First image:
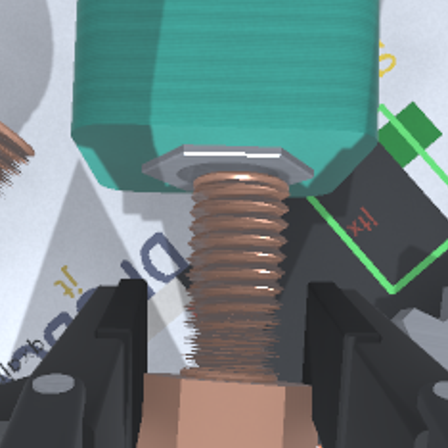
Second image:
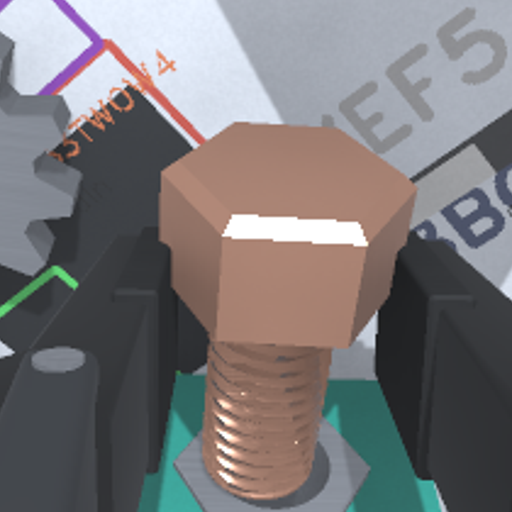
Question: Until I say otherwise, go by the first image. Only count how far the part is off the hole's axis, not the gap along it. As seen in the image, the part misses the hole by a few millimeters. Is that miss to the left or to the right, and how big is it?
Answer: To the right, 2.7 mm
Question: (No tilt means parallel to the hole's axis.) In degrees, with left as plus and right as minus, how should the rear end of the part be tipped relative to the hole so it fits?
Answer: -2°
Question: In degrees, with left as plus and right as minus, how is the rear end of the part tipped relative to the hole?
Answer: +2°
